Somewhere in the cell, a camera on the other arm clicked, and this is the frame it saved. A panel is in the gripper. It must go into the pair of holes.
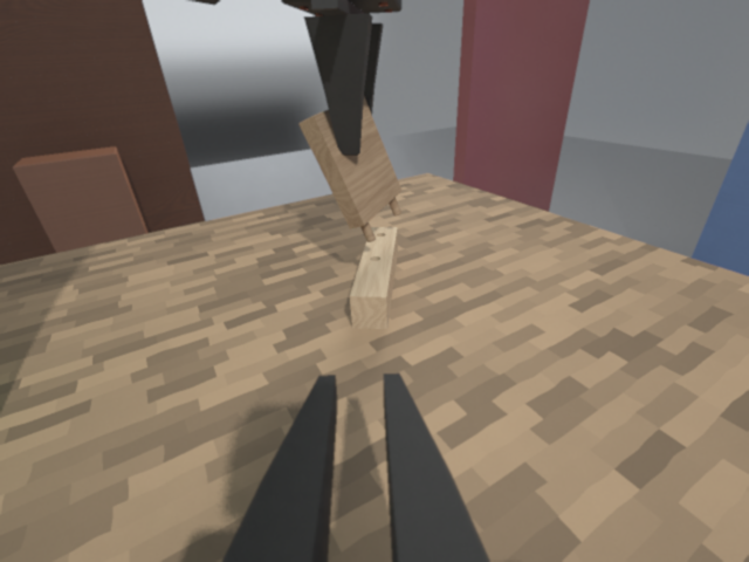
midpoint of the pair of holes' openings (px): (378, 245)
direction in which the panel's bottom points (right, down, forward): [0.40, 0.83, 0.39]
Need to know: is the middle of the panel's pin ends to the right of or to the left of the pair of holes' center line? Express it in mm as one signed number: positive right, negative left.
5.5
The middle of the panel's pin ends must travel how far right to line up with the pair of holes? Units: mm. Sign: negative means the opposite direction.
-5.5
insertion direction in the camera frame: [0.05, 0.86, 0.50]
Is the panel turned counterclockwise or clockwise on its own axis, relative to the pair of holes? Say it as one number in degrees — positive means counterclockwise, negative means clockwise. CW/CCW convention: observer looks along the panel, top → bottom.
-23
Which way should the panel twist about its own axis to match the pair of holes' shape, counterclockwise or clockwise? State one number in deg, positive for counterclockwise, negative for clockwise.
23
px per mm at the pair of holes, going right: 1.4
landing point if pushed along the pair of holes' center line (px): (386, 245)
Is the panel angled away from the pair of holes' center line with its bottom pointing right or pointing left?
right
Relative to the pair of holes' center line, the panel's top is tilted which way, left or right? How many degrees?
21° left
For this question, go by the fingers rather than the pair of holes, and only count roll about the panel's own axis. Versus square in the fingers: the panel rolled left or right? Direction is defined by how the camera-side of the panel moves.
left
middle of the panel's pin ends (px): (385, 226)
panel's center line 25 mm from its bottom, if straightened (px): (384, 191)
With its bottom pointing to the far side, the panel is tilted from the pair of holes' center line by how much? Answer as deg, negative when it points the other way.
-5
